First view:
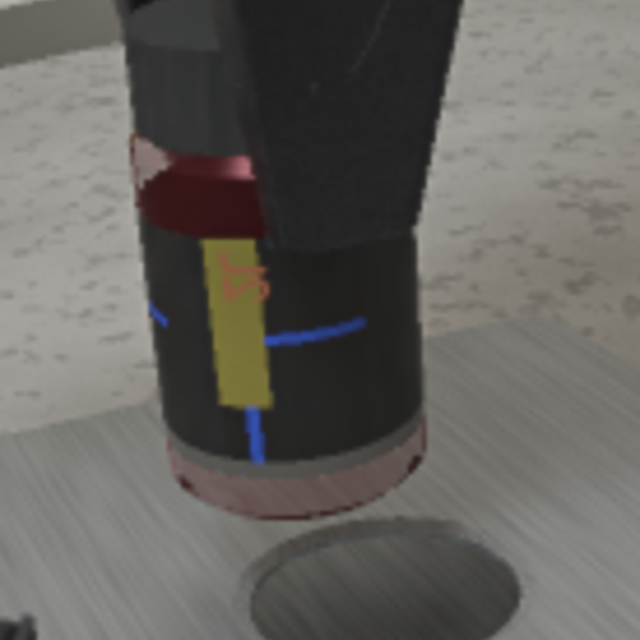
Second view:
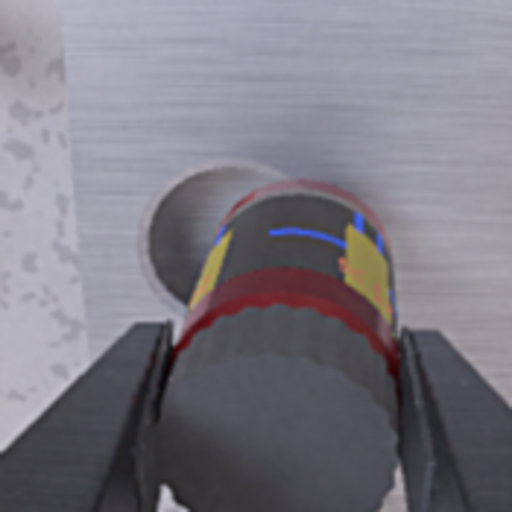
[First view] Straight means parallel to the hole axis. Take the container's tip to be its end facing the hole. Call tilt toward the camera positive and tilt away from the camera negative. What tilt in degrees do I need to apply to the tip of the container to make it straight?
+4°

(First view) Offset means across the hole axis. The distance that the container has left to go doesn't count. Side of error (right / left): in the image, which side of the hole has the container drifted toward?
Left

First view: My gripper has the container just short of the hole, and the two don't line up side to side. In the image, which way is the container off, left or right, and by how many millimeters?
Left, 9.2 mm

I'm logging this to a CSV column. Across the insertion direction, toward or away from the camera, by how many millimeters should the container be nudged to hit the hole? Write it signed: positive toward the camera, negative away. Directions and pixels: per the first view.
11.3
